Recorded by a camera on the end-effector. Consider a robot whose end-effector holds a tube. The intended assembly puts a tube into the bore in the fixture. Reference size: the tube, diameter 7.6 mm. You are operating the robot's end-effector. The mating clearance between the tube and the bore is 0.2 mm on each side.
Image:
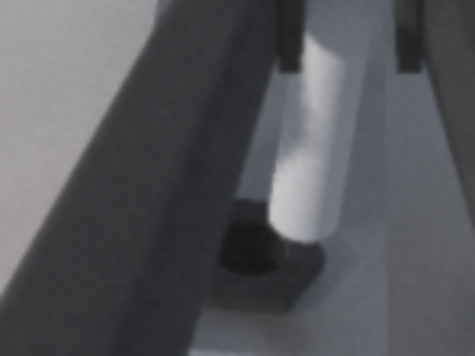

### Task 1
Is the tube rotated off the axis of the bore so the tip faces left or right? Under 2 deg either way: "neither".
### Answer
neither

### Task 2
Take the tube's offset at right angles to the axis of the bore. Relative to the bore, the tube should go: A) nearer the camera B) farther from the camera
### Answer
B

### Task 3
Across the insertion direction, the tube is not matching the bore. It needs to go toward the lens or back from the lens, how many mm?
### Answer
Back from the lens, 2 mm.

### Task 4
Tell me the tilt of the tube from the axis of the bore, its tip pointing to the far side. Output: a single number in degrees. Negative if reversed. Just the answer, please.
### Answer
-2.1
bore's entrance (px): [250, 246]
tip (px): [303, 216]
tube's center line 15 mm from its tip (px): [321, 106]
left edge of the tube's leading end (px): [269, 211]
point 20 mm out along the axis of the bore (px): [267, 106]
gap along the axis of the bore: 7 mm
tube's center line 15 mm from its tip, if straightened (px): [318, 109]
